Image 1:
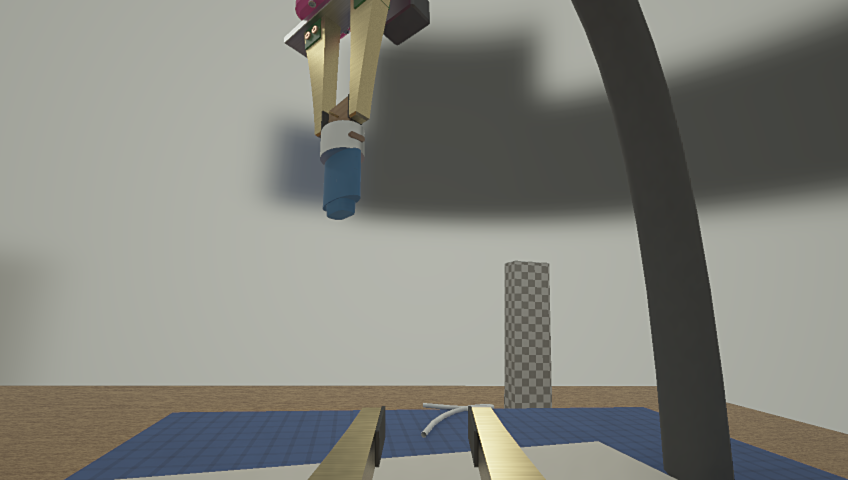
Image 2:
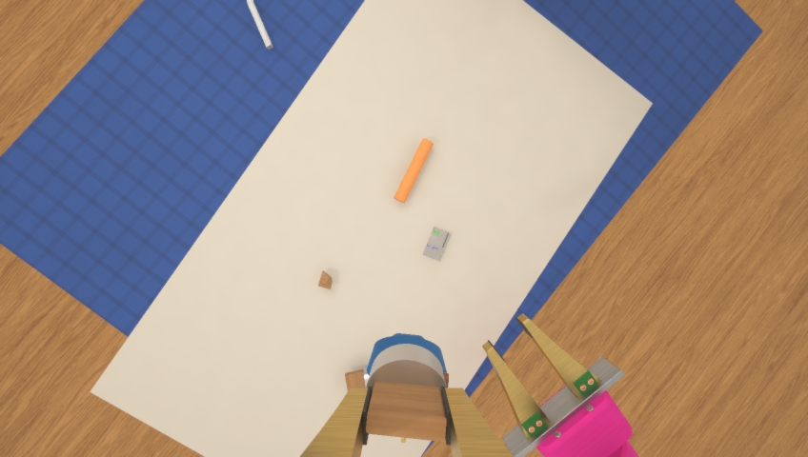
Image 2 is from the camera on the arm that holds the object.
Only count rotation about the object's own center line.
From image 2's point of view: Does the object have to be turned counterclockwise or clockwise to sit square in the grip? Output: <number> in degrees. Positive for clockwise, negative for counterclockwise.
-6

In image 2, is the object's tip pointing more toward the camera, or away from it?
Away

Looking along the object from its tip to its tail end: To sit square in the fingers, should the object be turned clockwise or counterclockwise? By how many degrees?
6° clockwise

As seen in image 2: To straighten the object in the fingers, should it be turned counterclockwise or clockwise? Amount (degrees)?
6° counterclockwise

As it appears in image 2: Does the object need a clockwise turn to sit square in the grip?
No
